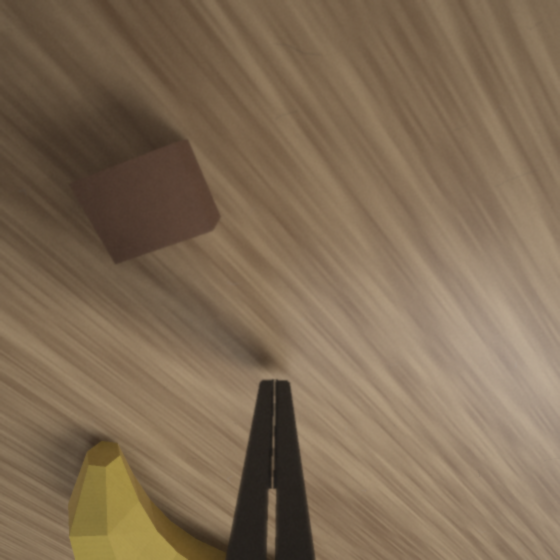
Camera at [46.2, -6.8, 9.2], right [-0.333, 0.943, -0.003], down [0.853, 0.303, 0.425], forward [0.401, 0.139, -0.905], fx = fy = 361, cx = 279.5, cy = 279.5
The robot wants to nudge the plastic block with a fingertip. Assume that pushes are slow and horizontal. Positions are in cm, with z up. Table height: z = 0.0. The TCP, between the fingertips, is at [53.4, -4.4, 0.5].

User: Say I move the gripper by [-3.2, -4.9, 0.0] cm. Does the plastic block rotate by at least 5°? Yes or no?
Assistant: Yes

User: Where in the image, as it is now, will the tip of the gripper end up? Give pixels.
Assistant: [132, 238]

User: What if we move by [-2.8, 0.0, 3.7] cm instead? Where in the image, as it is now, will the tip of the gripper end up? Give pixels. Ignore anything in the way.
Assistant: [321, 410]

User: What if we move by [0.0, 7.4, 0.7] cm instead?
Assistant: [494, 460]
